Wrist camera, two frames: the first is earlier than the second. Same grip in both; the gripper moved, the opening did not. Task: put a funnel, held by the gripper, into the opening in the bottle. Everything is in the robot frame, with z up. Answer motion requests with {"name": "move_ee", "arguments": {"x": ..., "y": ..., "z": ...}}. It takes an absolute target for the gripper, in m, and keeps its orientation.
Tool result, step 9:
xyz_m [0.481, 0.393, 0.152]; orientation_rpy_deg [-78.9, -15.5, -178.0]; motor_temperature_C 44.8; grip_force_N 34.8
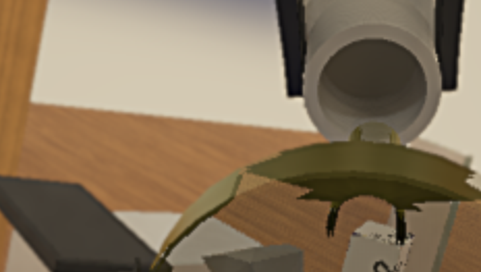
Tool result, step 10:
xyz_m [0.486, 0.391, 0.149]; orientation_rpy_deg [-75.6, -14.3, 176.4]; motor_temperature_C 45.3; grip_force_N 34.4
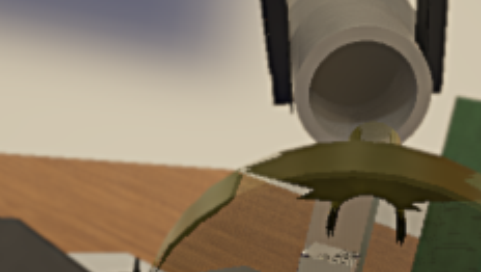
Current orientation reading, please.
[-75.6, -14.3, 176.4]
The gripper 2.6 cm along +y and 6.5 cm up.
{"name": "move_ee", "arguments": {"x": 0.486, "y": 0.417, "z": 0.214}}
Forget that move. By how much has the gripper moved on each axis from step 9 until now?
[0.005, -0.002, -0.003]
